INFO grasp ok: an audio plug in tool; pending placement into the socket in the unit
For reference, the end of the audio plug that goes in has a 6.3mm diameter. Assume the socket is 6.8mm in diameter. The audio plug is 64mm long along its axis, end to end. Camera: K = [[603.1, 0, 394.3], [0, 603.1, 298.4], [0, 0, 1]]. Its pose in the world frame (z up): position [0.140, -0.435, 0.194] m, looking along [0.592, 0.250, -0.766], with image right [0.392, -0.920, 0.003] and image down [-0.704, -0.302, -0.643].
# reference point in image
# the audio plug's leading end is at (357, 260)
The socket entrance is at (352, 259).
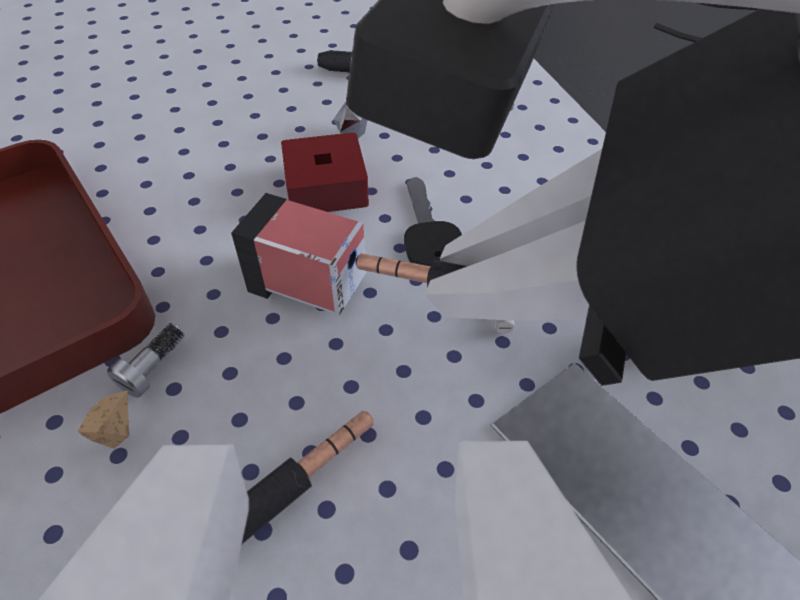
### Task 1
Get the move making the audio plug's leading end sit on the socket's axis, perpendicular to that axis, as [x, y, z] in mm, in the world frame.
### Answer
[0.0, 0.0, -0.1]
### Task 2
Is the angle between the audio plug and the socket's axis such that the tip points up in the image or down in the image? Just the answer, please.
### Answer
Down
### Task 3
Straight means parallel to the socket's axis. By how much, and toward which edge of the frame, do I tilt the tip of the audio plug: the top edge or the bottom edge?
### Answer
6° toward the top edge
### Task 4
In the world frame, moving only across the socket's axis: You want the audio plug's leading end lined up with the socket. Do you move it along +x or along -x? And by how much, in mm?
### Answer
0.0 mm
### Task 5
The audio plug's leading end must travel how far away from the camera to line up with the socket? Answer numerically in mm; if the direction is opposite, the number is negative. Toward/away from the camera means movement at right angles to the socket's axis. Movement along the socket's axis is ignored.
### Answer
0.1
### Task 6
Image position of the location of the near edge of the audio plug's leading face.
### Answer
(355, 260)
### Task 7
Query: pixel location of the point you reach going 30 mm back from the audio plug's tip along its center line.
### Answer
(432, 275)
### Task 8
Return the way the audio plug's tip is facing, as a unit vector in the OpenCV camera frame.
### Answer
[-0.94, -0.20, 0.29]
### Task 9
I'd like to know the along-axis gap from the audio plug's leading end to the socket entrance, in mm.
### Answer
2.4 mm
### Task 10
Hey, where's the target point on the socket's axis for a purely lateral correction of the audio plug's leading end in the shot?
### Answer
(357, 261)
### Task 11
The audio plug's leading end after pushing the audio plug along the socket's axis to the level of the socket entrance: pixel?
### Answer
(352, 259)
